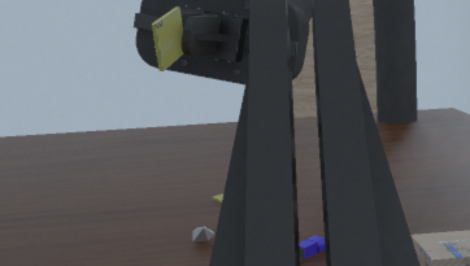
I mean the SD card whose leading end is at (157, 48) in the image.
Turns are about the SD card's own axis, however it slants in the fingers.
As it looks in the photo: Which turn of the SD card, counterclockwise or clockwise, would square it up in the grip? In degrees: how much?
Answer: 11.6° clockwise

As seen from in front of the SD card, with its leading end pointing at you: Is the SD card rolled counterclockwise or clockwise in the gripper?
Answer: counterclockwise
